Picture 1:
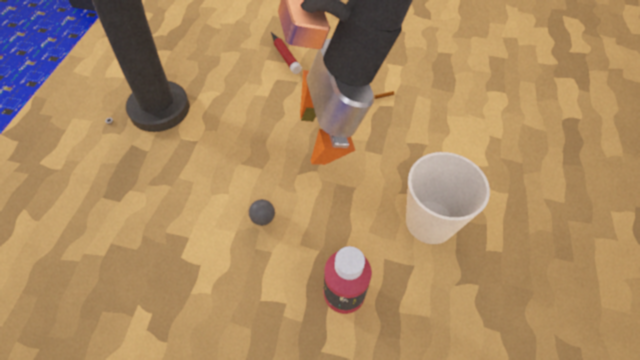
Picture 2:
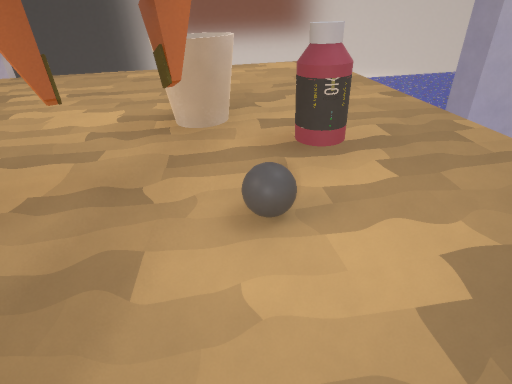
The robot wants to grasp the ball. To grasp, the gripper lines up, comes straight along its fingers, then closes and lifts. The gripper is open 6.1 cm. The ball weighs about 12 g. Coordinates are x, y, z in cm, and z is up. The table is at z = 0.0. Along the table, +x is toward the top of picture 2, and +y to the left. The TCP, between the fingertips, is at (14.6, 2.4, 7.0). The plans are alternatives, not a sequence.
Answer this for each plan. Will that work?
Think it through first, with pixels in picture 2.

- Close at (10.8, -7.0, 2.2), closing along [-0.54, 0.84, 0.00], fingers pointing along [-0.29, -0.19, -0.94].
Open fingertips: (230, 203) and (315, 171)
Their height above the table: 2.2 cm
Way in: clear.
The fingers overlap it by 1.4 cm from their tips.
Width at the pads: 3.1 cm
Once gripped, the pads press on it about 10° from head-on.
Weight: about 12 g
Center of mass: (269, 189)
The pads can hold that.
Answer: Yes

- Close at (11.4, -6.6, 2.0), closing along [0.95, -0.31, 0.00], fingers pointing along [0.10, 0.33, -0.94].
Open fingertips: (251, 211) and (280, 162)
Their height above the table: 2.0 cm
Way in: clear.
The fingers overlap it by 1.3 cm from their tips.
Width at the pads: 3.1 cm
Once gripped, the pads press on it about 10° from head-on.
Weight: about 12 g
Center of mass: (269, 189)
The pads can hold that.
Answer: Yes

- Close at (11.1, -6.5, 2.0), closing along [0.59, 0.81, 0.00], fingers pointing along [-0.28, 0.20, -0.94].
Open fingertips: (227, 173) and (313, 200)
Their height above the table: 2.0 cm
Way in: clear.
The fingers overlap it by 1.4 cm from their tips.
Width at the pads: 3.1 cm
Once gripped, the pads press on it about 10° from head-on.
Weight: about 12 g
Center of mass: (269, 189)
The pads can hold that.
Answer: Yes

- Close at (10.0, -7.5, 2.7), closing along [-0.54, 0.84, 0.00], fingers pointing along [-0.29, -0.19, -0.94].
Open fingertips: (237, 202) and (326, 169)
Their height above the table: 2.7 cm
Way in: clear.
The fingers overlap it by 0.9 cm from their tips.
They meet a corner or a slope.
That's too steep for friction to hold.
Answer: No

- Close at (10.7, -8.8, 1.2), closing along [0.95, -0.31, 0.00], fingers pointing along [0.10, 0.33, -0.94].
Open fingertips: (295, 232) and (313, 177)
Their height above the table: 1.2 cm
Way in: clear.
The fingers overlap it by 0.5 cm from their tips.
They meet a corner or a slope.
That's too steep for friction to hold.
Answer: No
